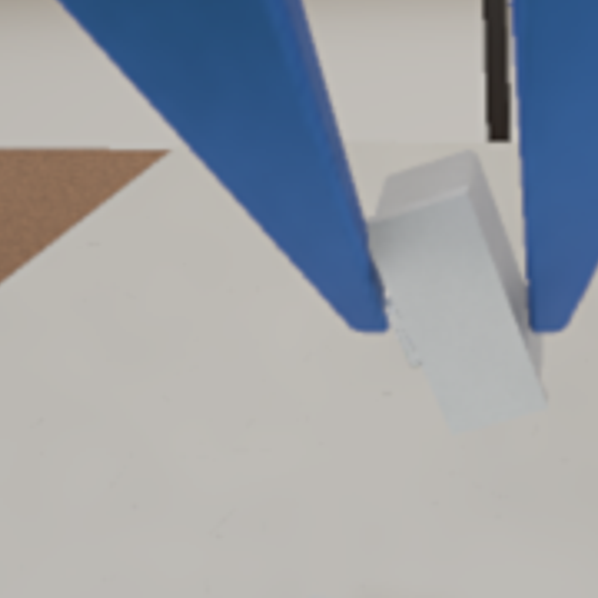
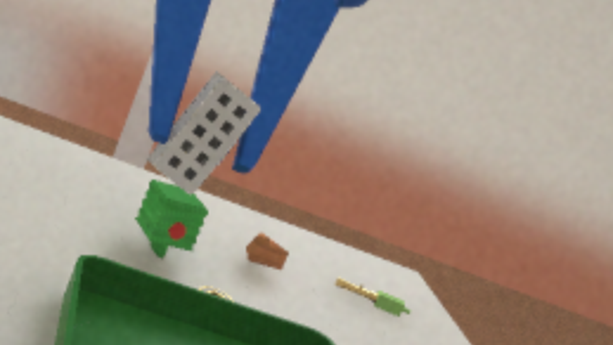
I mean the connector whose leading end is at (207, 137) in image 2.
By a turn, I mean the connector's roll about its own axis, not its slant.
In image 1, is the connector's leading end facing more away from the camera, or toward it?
Away
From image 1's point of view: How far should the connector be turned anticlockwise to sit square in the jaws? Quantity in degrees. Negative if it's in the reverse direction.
-17.8
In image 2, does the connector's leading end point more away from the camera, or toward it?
Toward
